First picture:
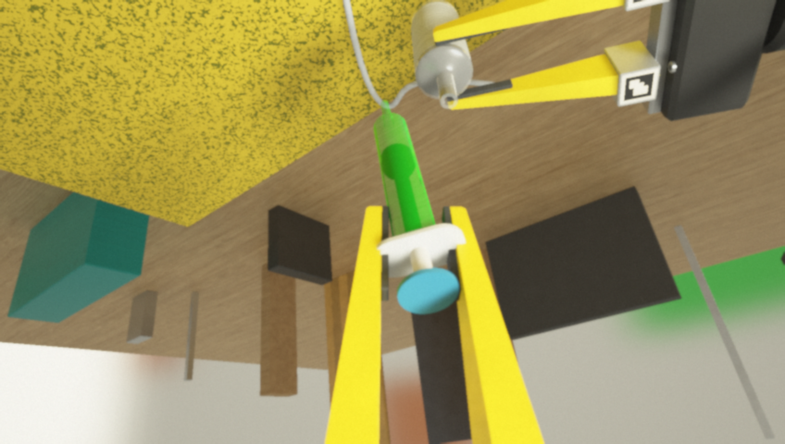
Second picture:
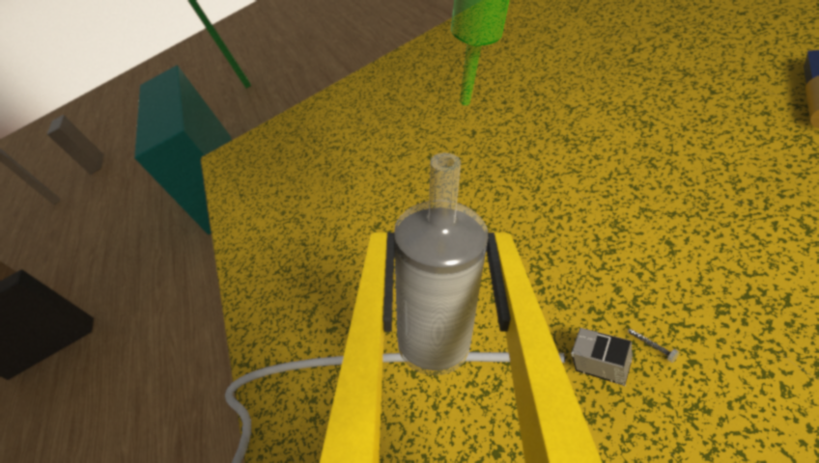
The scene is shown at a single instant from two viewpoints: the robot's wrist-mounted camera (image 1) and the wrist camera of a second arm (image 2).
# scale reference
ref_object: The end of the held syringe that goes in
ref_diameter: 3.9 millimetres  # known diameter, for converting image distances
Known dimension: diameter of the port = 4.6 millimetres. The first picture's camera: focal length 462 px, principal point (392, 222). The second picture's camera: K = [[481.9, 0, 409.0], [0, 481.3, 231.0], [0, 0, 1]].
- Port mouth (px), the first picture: (449, 101)
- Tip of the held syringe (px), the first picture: (384, 103)
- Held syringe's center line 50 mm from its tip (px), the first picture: (398, 165)
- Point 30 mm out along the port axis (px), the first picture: (456, 140)
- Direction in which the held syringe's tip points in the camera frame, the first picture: [-0.12, -0.64, 0.76]
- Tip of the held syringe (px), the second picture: (464, 102)
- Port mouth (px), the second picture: (445, 161)
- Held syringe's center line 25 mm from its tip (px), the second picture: (478, 21)
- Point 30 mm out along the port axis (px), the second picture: (453, 47)
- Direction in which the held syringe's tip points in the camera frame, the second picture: [-0.05, 0.61, 0.79]
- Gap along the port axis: 1.1 mm
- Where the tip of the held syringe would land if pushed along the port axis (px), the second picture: (464, 105)
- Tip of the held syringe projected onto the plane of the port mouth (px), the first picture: (384, 102)
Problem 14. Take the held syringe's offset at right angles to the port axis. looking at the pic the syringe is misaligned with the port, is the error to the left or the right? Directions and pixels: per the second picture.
to the right
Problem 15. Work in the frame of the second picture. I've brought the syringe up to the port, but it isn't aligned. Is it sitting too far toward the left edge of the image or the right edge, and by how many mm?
The right edge, 3.9 mm
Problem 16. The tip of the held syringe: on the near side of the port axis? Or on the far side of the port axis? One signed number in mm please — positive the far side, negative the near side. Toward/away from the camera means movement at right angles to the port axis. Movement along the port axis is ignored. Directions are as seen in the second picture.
+28.2
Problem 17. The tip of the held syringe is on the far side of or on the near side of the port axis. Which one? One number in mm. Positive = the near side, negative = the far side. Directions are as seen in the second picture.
-28.2
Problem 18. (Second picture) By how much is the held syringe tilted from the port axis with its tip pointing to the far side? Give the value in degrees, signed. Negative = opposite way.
+6.9
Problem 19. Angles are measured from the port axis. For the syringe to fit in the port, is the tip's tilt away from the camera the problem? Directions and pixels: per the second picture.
Yes
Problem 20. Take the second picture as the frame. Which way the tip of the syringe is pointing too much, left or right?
It points too much to the left.
